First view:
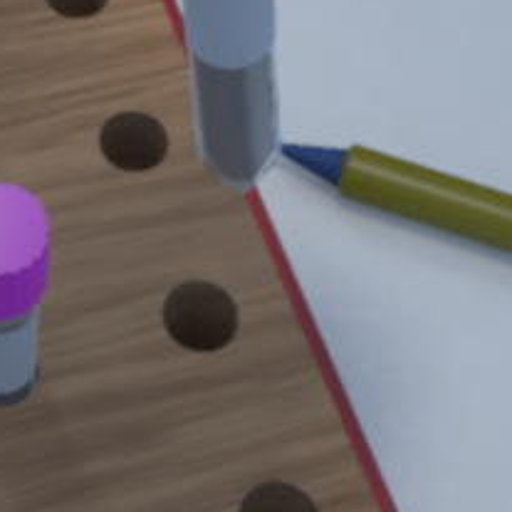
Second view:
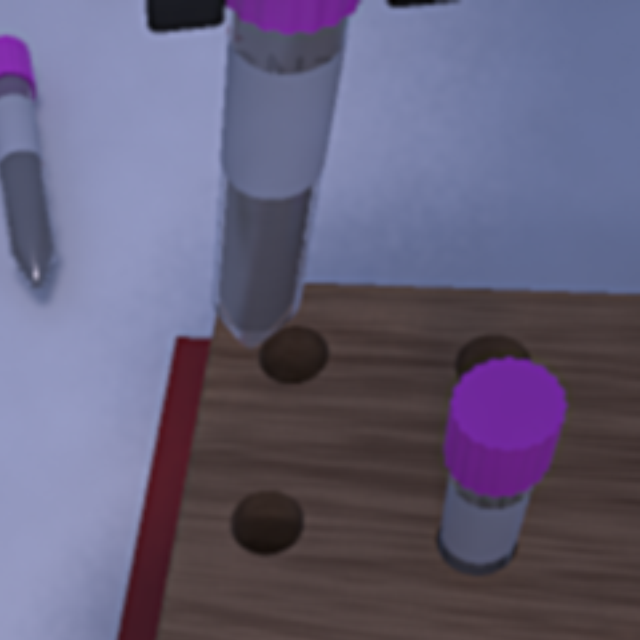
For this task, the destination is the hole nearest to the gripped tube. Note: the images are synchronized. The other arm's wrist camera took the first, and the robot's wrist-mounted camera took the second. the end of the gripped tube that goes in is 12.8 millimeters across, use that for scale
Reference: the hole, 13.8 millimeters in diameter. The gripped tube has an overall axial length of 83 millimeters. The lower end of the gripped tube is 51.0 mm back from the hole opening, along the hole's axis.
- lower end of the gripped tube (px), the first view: (241, 184)
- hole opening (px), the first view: (200, 315)
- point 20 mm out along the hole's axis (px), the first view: (208, 256)
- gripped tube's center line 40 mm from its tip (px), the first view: (230, 34)
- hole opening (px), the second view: (267, 522)
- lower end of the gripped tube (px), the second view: (250, 338)
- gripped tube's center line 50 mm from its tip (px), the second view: (279, 102)
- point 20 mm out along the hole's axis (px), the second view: (261, 470)
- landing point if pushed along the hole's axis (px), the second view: (266, 495)
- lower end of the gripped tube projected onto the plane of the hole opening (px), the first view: (216, 344)
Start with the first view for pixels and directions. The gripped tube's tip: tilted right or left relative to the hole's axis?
right
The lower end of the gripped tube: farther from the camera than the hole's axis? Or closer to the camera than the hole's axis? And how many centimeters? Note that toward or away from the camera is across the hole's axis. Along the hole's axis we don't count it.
closer, 0.46 cm
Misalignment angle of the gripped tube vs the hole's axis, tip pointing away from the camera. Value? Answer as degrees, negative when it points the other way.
+2.4
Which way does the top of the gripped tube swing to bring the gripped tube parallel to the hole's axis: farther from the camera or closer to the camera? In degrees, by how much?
farther, 2.4 deg
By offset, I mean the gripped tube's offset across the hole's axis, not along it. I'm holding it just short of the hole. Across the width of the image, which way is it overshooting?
To the right.
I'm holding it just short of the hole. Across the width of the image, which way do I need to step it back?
To the left.
